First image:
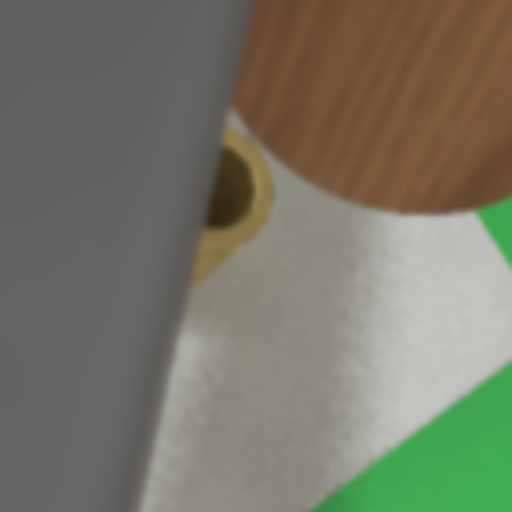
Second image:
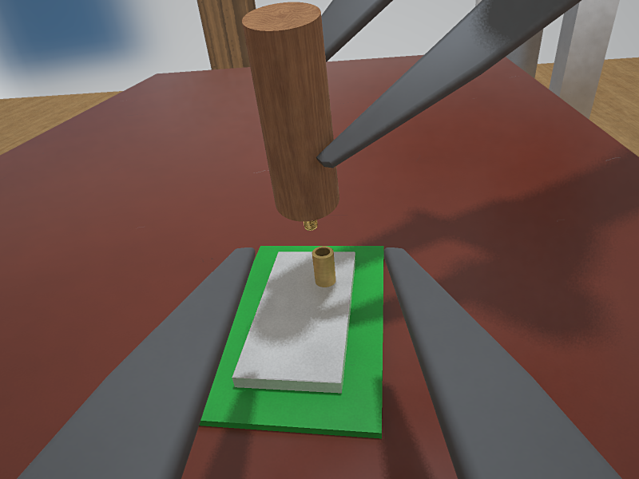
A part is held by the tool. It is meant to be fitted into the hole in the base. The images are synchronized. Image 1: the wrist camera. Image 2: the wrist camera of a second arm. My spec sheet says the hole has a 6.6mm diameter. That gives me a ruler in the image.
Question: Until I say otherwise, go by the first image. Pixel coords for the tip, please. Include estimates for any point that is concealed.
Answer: (348, 150)
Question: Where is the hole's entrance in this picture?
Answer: (214, 184)
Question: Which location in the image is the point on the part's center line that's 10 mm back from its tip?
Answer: (382, 77)
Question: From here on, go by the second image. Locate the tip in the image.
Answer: (311, 226)
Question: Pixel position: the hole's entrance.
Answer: (322, 251)
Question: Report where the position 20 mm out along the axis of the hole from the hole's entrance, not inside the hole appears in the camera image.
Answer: (318, 212)
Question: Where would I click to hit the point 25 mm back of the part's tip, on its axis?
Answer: (304, 180)
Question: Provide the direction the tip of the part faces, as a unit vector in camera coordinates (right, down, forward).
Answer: [0.09, 0.69, 0.71]
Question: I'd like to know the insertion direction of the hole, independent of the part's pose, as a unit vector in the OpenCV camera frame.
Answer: [0.09, 0.84, 0.54]
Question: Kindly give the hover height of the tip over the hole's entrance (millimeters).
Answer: 11
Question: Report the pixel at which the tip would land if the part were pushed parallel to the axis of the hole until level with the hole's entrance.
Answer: (313, 246)
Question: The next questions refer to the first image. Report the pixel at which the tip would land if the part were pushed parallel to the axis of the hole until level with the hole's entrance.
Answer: (291, 198)
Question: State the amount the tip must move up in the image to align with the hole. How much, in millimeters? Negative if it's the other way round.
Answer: 0
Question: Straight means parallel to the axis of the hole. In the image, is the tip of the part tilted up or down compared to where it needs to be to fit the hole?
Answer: down
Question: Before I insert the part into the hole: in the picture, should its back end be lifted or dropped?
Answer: Dropped
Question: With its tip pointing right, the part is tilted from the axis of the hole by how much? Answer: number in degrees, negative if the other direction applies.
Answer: 9
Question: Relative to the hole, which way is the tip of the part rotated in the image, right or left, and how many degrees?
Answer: Right, 9 degrees
